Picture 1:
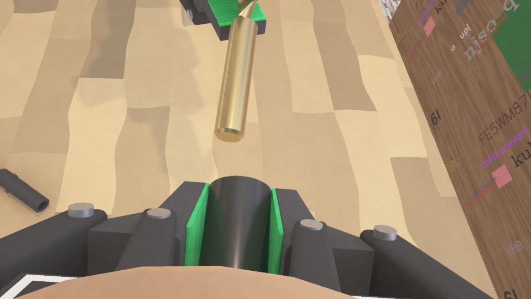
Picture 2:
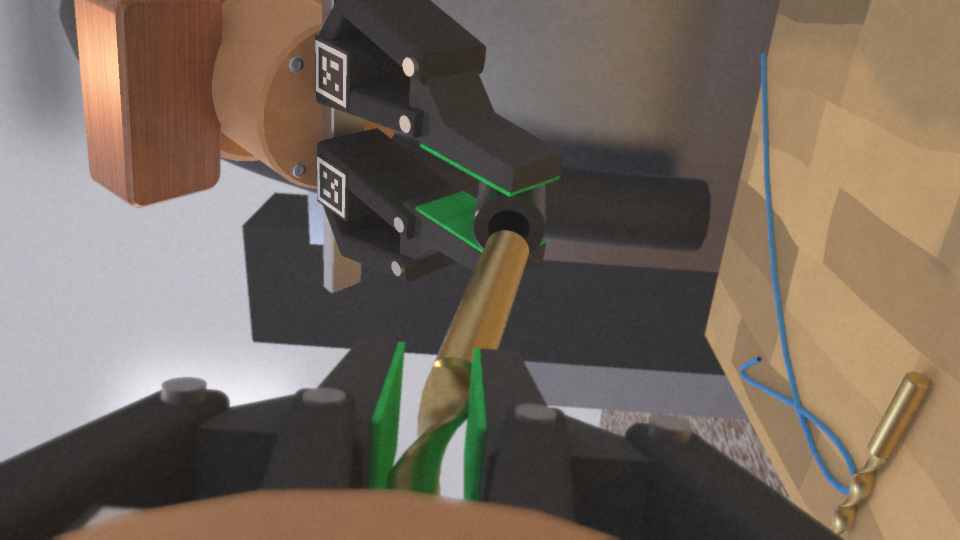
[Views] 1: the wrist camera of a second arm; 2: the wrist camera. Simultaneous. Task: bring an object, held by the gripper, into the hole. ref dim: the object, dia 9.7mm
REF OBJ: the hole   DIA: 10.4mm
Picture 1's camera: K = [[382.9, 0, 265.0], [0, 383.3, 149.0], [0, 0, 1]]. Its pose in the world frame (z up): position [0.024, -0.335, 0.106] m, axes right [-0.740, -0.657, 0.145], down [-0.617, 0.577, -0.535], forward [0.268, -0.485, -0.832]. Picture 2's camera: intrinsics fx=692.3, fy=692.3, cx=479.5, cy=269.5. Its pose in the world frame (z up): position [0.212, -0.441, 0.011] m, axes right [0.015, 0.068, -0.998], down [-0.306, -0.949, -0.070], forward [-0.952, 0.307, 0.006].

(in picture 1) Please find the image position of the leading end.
(228, 137)
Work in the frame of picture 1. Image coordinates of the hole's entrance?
(240, 189)
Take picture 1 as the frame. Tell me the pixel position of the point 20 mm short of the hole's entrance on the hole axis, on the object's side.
(245, 132)
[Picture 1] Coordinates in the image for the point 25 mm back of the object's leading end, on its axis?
(238, 70)
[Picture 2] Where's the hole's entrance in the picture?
(508, 228)
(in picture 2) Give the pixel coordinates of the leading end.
(508, 247)
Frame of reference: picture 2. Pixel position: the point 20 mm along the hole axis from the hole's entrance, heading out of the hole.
(504, 272)
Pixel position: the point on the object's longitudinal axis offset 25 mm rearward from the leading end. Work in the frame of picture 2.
(482, 313)
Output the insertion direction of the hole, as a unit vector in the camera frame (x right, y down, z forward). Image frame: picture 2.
[0.08, -0.54, 0.84]
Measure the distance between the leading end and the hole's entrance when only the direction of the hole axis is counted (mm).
17 mm
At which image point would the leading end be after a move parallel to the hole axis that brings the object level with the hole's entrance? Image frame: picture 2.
(511, 210)
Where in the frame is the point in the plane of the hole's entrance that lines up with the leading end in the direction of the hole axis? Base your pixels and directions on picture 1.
(222, 187)
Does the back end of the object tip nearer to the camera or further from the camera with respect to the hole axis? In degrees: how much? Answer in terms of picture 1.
nearer, 9°
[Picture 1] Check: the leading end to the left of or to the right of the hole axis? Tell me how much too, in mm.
left, 5 mm
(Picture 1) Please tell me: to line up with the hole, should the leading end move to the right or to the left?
right
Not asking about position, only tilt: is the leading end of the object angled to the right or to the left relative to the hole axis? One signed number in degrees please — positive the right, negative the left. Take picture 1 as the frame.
-1
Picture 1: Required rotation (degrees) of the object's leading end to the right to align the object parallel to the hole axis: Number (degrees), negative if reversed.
1
